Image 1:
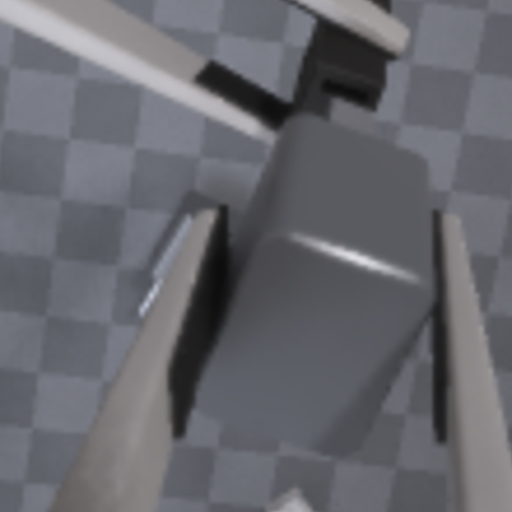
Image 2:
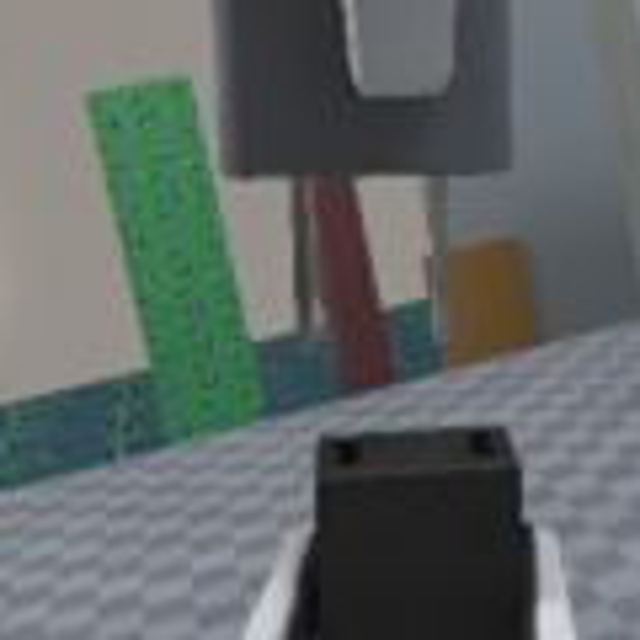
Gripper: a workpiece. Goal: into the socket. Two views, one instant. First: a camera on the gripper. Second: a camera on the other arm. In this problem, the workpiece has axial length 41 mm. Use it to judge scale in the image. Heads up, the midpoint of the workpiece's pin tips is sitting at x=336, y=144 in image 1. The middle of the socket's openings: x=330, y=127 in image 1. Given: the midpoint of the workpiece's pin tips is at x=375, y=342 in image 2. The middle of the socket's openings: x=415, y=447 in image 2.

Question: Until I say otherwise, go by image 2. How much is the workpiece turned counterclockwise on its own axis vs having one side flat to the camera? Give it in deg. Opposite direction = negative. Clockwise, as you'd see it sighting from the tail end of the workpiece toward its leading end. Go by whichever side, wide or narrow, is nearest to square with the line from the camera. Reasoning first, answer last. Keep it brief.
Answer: Across its leading end, its midline runs from x=299, y=344 to x=450, y=339
Square to the camera, that would run from x=299, y=345 to x=449, y=339
So it's rolled about 1° clockwise
So: -1
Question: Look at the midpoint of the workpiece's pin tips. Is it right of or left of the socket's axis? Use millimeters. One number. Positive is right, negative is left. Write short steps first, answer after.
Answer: Leading end at x=375, y=342, socket at x=415, y=447
Gap along the axis ≈ 10.5 mm
Pushed straight in, it lands at x=379, y=448
Its miss has a component of 35.7 px left
Scale that way ≈ 10.45 px/mm
Offset = 35.7 / 10.45 = 3.4 mm
So: -3.4
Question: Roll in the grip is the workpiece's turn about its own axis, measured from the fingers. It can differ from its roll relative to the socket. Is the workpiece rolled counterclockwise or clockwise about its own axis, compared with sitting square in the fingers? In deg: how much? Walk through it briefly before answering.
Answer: Across its leading end, its midline runs from x=299, y=344 to x=450, y=339
Square in the fingers, that would run from x=302, y=352 to x=443, y=332
So it's rolled about 22° clockwise
So: clockwise, 22°
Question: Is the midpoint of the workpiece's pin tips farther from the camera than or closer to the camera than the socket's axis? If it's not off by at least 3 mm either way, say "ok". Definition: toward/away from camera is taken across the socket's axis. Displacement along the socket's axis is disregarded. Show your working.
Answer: Image 2: leading end at x=375, y=342, socket at x=415, y=447
Image 1: leading end at x=336, y=144, socket at x=330, y=127
Let g be the gap along the axis, d the offset away from image 2's camera, and s the offset to the right in image 2
s ≈ -3.4 mm
In image 2 it looks 10.0 mm out along the axis: 0.94 g + 0.34 d + 0.01 s = 10.0
In image 1 it looks 1.1 mm across the axis (right is positive): 0.97 d - 0.22 s = 1.1
Solving: g = 10.5 mm, d = 0.4 mm
So: ok
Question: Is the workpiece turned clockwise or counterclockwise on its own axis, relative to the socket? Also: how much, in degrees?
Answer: clockwise, 2°
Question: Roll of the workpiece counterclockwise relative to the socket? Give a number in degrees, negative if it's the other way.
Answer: -2
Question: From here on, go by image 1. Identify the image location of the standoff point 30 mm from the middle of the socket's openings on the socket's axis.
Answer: x=313, y=245
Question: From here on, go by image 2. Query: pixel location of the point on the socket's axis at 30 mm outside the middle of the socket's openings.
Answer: x=404, y=136
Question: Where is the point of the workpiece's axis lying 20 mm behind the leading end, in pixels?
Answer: x=369, y=131
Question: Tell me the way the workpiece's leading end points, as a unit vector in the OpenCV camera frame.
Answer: [0.01, 0.99, 0.14]
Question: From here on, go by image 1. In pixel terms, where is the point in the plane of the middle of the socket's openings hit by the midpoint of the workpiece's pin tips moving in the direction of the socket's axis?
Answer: x=340, y=109
